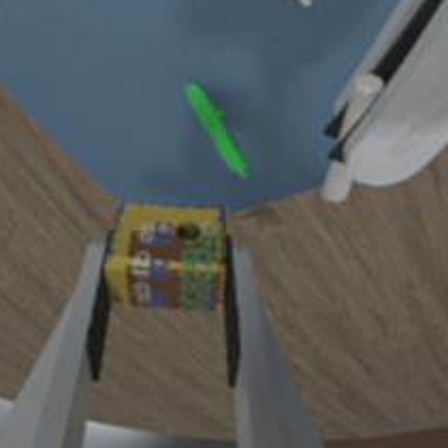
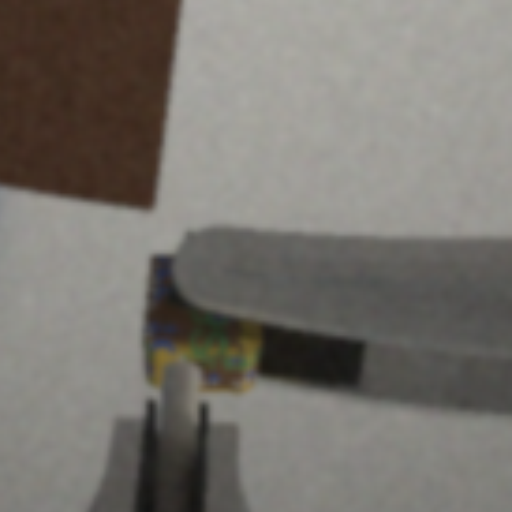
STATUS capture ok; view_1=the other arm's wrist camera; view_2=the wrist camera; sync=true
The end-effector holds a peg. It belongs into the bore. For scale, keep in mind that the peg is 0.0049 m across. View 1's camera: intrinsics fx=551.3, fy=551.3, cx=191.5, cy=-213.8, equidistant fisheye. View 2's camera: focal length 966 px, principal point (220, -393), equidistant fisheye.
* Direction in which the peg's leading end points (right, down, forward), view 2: [0.03, -0.35, 0.94]

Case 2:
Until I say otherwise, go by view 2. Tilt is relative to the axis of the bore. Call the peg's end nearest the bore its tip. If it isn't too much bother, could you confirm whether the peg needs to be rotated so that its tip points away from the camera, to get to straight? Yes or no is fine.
No

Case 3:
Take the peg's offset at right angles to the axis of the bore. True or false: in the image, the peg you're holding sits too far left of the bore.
True

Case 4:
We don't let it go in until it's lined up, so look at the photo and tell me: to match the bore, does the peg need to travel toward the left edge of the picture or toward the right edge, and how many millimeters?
Toward the right edge, 2 mm
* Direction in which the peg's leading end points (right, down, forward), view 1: [-0.06, 0.98, 0.16]
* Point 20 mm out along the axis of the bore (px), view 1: (190, 169)
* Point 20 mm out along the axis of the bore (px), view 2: (185, 476)
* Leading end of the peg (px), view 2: (181, 366)
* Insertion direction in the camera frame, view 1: [-0.02, 0.99, 0.15]
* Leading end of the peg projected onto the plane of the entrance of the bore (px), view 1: (325, 225)
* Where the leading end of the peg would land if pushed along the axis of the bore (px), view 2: (186, 298)
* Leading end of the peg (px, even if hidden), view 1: (334, 193)

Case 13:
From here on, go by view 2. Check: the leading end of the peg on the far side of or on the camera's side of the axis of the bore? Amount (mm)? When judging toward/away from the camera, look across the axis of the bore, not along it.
Camera's side, 27 mm
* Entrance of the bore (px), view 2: (193, 365)
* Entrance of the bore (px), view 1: (188, 230)
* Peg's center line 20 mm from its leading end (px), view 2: (172, 499)
